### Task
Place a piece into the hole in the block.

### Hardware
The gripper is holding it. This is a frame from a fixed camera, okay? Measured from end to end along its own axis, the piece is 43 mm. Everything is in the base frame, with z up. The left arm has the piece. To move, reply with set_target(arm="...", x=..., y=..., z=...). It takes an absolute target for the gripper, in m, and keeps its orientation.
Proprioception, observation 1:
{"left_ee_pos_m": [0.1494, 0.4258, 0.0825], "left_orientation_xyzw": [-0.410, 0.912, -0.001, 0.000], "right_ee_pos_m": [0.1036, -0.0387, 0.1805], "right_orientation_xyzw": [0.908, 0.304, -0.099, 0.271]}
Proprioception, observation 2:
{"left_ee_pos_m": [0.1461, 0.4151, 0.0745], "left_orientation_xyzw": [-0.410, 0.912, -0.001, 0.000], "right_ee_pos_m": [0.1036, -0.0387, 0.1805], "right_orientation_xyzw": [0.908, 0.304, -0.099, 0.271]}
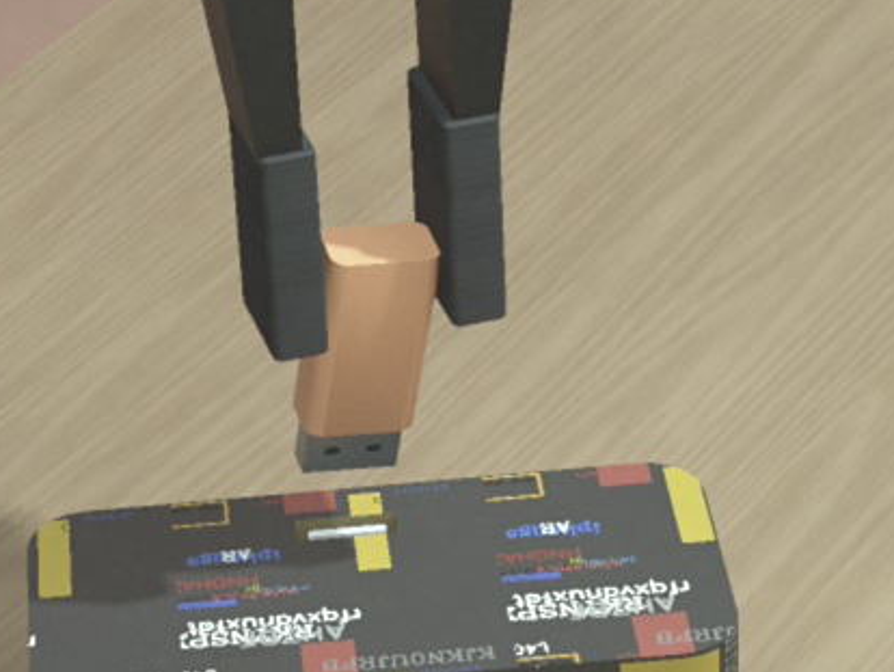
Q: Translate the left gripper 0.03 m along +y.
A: set_target(arm="left", x=0.1461, y=0.4451, z=0.0745)
